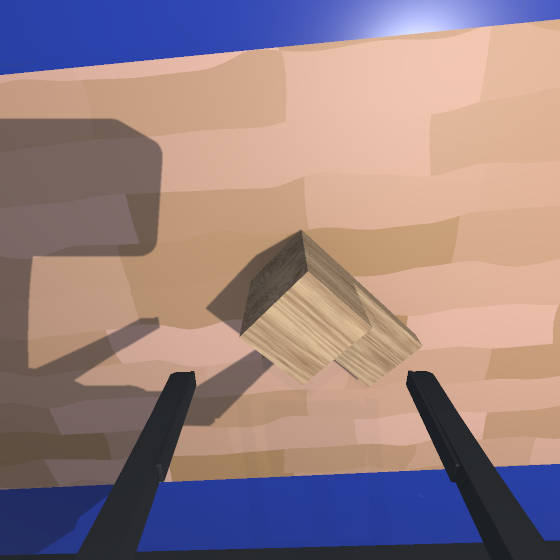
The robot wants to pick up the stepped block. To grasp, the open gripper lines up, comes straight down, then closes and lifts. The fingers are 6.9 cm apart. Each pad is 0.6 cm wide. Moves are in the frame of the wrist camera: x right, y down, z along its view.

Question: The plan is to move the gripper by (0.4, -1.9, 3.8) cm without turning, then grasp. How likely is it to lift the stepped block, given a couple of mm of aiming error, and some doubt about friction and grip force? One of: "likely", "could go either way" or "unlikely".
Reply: likely

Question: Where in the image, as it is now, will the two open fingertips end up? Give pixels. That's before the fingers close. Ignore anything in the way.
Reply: (226, 310) and (384, 309)

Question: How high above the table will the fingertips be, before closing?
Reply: 3.4 cm

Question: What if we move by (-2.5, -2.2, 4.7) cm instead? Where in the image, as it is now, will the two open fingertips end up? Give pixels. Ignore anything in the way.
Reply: (166, 301) and (316, 300)

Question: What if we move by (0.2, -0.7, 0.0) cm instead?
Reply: (202, 356) and (413, 355)

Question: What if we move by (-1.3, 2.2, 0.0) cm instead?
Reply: (155, 443) and (366, 443)

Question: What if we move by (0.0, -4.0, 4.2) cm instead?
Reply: (218, 263) and (372, 262)
